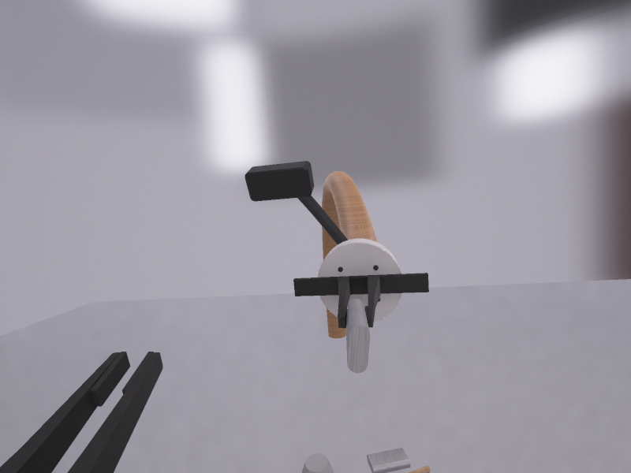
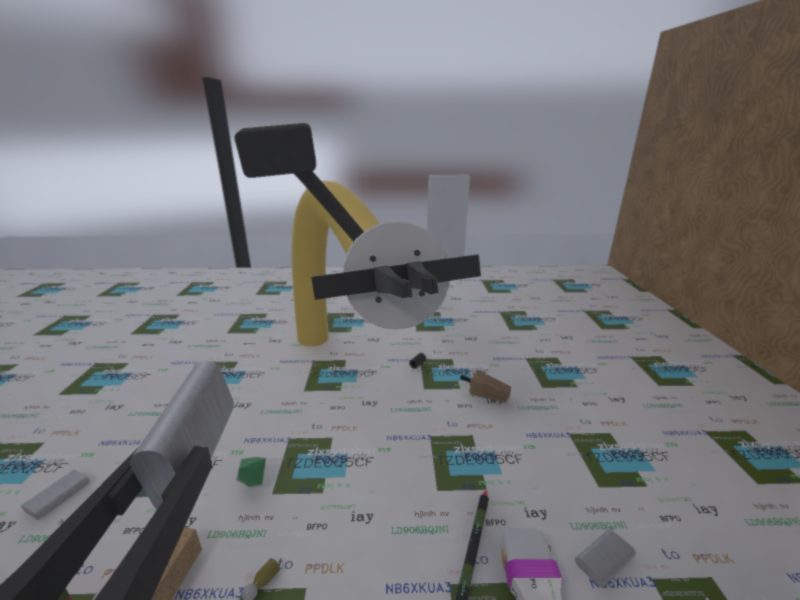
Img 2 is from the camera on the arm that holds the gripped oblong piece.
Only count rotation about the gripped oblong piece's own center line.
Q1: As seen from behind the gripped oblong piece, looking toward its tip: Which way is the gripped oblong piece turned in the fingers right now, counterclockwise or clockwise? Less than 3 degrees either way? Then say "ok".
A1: counterclockwise

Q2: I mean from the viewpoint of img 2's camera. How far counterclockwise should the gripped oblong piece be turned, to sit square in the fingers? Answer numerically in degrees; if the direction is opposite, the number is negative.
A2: -8

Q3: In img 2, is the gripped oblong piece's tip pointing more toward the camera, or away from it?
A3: away

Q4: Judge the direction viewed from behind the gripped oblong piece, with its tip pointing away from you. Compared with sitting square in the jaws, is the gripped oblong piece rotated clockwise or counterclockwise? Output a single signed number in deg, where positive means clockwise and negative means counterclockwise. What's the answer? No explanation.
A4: -8

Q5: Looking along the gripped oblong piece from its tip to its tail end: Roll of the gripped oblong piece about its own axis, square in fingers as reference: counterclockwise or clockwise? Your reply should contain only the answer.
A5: clockwise
